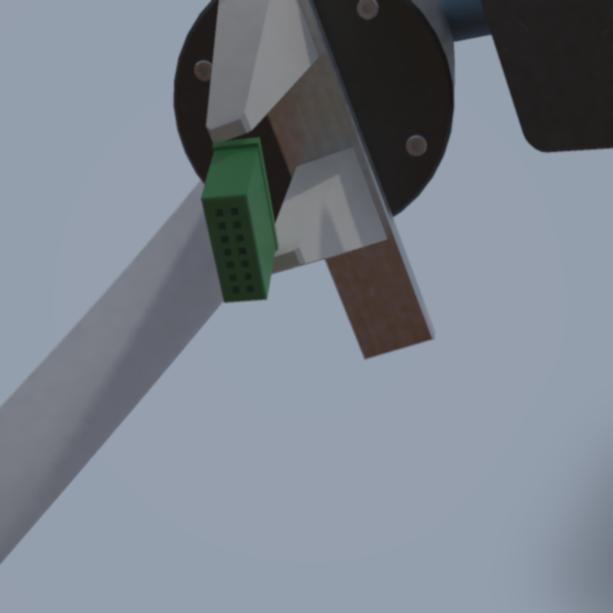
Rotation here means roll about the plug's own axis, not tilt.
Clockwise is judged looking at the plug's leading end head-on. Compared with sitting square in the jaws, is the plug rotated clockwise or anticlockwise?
clockwise

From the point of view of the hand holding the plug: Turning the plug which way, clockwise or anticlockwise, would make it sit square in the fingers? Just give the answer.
clockwise

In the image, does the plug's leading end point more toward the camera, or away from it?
toward
